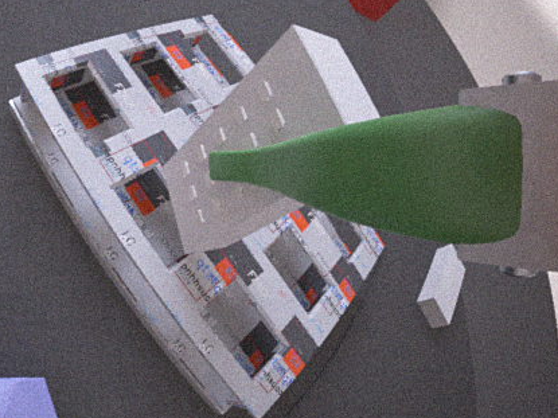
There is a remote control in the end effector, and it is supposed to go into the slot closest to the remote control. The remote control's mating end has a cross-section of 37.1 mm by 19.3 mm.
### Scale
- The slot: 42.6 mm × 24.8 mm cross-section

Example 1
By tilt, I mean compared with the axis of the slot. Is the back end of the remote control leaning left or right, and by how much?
Right, 2°
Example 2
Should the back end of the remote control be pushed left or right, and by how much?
Left, 2°
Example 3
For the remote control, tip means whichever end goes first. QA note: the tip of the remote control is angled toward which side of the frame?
Left
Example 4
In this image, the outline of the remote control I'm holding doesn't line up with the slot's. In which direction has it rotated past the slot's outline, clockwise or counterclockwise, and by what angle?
Clockwise, 24°.
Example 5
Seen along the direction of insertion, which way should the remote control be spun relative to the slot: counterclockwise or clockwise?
It should be spun counterclockwise.
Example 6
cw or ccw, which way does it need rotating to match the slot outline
ccw
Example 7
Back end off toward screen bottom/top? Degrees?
Toward screen top, 2°
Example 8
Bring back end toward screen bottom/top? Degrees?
Toward screen bottom, 2°
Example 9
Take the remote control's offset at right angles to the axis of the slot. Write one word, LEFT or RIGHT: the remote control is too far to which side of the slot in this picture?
RIGHT
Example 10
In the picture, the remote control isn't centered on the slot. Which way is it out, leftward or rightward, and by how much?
Rightward, 7.2 mm
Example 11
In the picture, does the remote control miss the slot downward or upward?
It misses downward in the picture.
